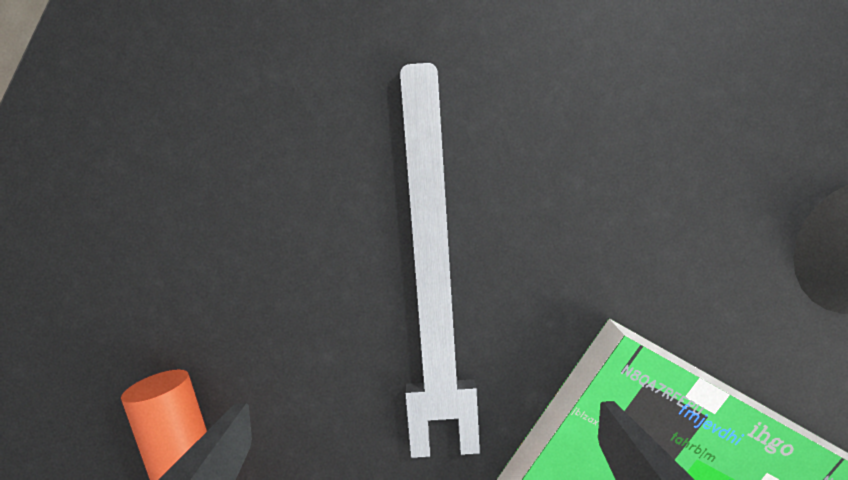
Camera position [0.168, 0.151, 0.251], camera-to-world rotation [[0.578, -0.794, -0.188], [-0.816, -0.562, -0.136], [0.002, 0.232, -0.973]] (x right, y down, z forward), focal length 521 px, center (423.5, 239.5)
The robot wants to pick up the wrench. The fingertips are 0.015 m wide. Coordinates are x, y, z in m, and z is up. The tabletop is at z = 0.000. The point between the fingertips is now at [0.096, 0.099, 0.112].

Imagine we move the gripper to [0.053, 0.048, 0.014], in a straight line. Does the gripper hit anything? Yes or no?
Yes
